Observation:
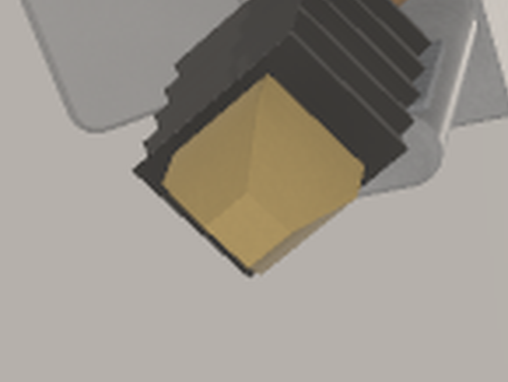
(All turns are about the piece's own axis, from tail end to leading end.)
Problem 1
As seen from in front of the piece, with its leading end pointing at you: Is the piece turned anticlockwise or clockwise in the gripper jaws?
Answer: Anticlockwise
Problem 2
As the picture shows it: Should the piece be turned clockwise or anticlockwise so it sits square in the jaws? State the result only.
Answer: Clockwise
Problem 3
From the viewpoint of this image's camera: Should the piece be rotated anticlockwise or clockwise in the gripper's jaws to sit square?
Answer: Clockwise
